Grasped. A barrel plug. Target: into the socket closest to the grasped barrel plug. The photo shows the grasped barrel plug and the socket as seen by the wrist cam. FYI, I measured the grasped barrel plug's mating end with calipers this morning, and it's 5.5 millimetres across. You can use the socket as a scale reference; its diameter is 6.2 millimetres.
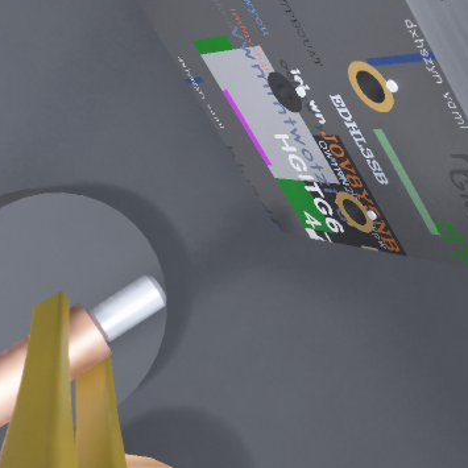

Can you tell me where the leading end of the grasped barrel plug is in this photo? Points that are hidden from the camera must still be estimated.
(159, 287)
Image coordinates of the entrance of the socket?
(370, 86)
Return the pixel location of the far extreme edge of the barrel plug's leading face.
(157, 288)
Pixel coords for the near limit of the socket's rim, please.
(378, 80)
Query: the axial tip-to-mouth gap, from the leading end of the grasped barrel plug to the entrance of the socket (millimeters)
48 mm
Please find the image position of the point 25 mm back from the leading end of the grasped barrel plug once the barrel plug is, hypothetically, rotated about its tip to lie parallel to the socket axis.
(23, 394)
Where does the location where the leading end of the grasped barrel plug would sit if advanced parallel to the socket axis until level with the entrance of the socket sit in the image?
(400, 95)
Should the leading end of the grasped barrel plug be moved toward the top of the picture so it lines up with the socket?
yes
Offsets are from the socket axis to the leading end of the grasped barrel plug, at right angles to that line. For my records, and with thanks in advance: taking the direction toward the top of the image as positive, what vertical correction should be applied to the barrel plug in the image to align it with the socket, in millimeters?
+4 mm
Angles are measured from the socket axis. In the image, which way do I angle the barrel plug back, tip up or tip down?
Tip up
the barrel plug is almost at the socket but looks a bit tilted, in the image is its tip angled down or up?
its tip is angled down.
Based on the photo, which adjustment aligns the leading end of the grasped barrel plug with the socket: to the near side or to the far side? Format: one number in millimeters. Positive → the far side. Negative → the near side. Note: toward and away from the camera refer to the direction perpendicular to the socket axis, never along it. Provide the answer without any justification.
+5
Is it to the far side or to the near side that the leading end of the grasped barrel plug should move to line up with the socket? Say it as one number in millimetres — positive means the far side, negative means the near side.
+5
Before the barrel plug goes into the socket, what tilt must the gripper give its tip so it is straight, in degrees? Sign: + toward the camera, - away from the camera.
-6.2°
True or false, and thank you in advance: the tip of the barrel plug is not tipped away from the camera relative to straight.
True
